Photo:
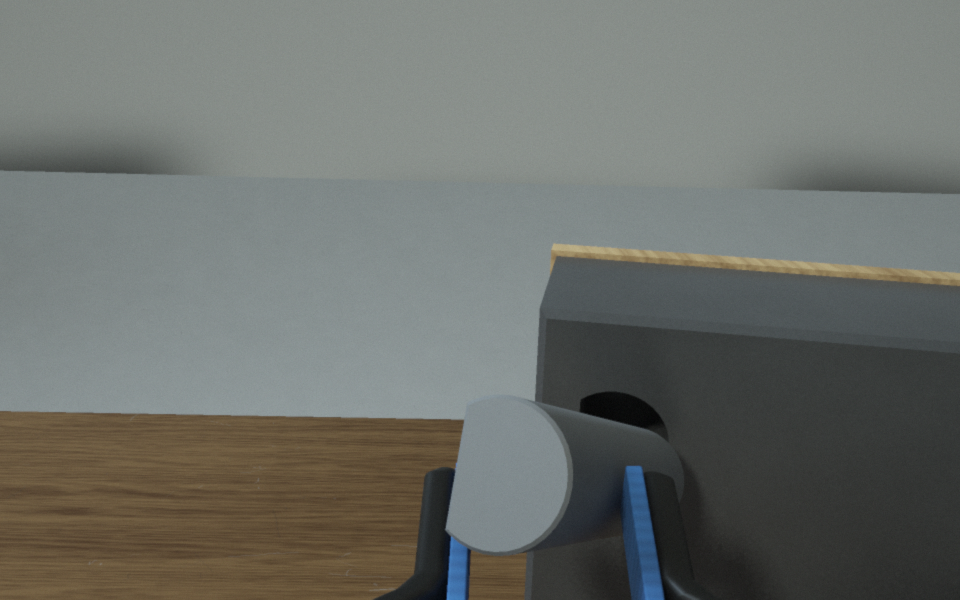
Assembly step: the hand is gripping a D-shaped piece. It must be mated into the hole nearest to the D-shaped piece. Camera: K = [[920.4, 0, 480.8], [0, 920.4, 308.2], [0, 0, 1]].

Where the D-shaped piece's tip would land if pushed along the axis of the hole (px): [633, 452]
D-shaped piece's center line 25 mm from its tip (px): [592, 477]
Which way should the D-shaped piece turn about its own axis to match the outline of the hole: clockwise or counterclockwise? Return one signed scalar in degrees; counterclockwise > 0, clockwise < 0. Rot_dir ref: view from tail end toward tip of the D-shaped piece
0
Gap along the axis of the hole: 10.0 mm
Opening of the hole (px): [612, 442]
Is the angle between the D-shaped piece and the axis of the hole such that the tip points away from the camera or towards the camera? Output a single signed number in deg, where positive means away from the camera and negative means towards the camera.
29
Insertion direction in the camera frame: [0.17, -0.33, 0.93]
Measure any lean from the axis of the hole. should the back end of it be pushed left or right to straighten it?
right
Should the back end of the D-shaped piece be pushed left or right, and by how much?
Right, 15°
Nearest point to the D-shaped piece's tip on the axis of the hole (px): [610, 468]
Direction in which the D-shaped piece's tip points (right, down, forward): [0.39, 0.18, 0.90]
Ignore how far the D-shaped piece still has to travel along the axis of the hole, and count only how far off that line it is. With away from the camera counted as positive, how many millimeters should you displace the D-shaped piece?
-1.8 mm
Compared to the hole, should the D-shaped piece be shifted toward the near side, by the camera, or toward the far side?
Toward the near side, 1.8 mm.
